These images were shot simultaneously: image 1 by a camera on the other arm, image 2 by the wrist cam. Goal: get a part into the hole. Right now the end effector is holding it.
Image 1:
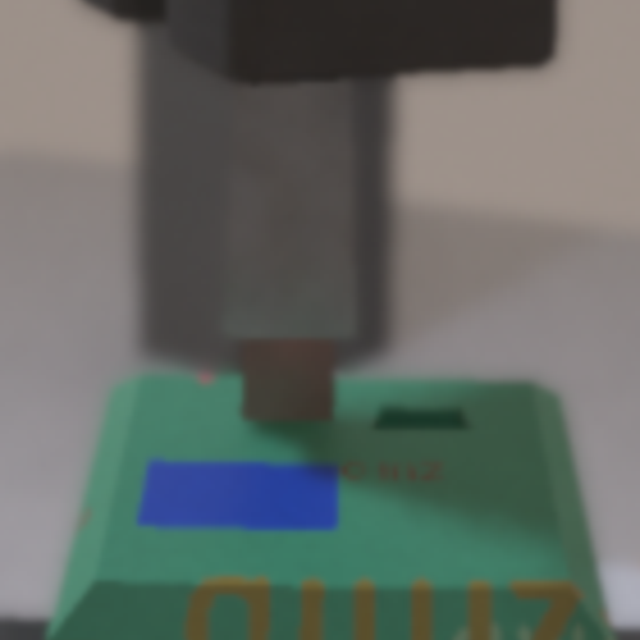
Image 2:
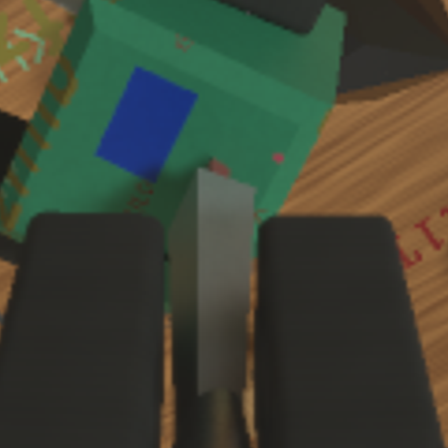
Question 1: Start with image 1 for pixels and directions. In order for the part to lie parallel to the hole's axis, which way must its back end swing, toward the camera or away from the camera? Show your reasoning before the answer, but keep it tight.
If it were straight, the part would be seen about 60° from end-on
It's seen about 68° from end-on
Its back end leans 68 - 60 = 8° away from the camera, so its leading end points toward the camera
So: Toward

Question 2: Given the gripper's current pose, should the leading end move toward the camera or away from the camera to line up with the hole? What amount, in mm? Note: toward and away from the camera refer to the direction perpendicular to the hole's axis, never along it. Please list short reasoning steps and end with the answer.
Image 1: leading end at (287, 413), hole at (420, 417)
Image 2: leading end at (211, 182), hole at (183, 244)
Let g be the gap along the axis, d the offset away from image 1's camera, and s the offset to the right in image 1
s ≈ -6.9 mm
In image 1 it looks -0.1 mm out along the axis: 0.86 g + 0.5 d + 0.02 s = -0.1
In image 2 it looks 0.6 mm across the axis (right is positive): 0.99 d - 0.14 s = 0.6
Solving: g = 0.3 mm, d = -0.4 mm
So: Away, 0.4 mm

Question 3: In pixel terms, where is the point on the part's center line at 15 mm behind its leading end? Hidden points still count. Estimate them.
(292, 130)

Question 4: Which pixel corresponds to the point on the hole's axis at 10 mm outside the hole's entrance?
(427, 243)

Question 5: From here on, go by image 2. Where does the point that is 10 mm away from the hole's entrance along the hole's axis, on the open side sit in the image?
(165, 296)

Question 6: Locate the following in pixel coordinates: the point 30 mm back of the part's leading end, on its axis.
(209, 383)

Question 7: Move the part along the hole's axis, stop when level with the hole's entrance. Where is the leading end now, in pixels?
(212, 180)

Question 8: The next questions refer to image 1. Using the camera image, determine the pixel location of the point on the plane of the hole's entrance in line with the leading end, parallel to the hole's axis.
(287, 418)

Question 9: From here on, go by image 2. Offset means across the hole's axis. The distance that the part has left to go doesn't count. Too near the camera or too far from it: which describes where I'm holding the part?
Too near the camera.
